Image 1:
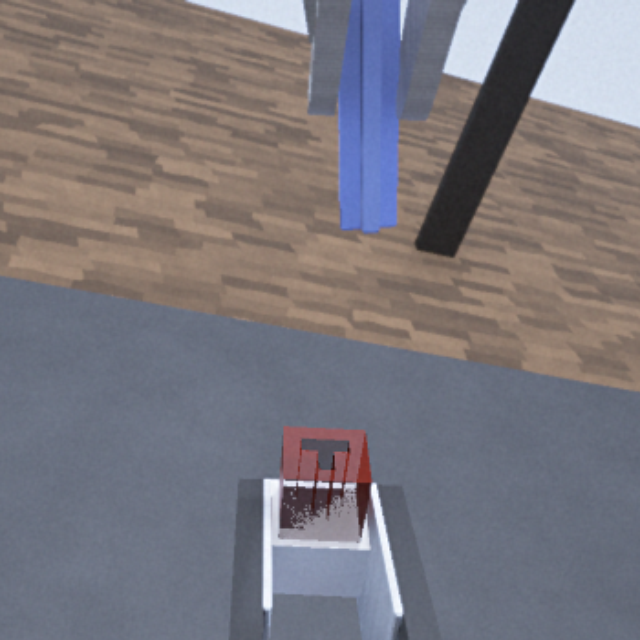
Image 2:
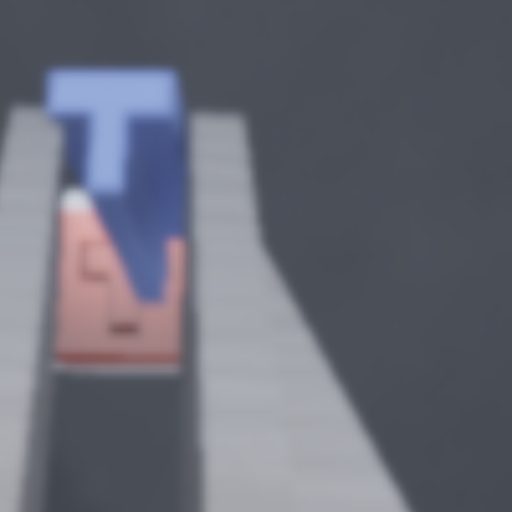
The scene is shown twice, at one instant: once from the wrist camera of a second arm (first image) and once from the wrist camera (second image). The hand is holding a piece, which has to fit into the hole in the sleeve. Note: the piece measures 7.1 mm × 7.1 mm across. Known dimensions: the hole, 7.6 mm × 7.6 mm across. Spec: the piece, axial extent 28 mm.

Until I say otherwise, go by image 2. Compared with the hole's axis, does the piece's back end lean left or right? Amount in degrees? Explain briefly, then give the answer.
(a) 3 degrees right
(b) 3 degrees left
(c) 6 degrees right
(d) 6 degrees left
Tip at [154, 254]
20 mm back along its center line: [122, 170]
If it were straight, that would be at [159, 264]
The difference has a component of 36.6 px left
At about 16.63 px/mm, that's 36.6 / 16.63 = 2.2 mm
Its back end leans asin(2.2 / 20) = 6° that way, so its tip points right
Final answer: d
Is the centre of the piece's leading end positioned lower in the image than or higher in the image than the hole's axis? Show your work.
Tip at [154, 254], hole at [124, 288]
Gap along the axis ≈ 33.2 mm
Pushed straight in, it lands at [149, 243]
Its miss has a component of 45.1 px up in the image
Scale that way ≈ 11.67 px/mm
Offset = 45.1 / 11.67 = 3.9 mm
Final answer: Higher
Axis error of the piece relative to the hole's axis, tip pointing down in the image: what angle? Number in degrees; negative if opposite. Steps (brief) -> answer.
Tip at [154, 254]
20 mm back along its center line: [122, 170]
If it were straight, that would be at [159, 264]
The difference has a component of 93.5 px up in the image
At about 16.65 px/mm, that's 93.5 / 16.65 = 5.6 mm
Its back end leans asin(5.6 / 20) = 16° that way, so its tip points down in the image
Final answer: 16
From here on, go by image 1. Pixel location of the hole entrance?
[326, 453]
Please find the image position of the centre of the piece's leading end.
[369, 230]
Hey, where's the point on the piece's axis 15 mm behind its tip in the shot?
[369, 94]
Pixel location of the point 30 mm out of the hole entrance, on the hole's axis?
[351, 267]
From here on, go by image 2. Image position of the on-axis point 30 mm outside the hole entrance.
[124, 307]
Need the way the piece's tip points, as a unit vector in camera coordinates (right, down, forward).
[0.12, 0.32, 0.94]
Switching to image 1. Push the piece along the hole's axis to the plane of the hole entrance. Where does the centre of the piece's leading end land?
[338, 439]
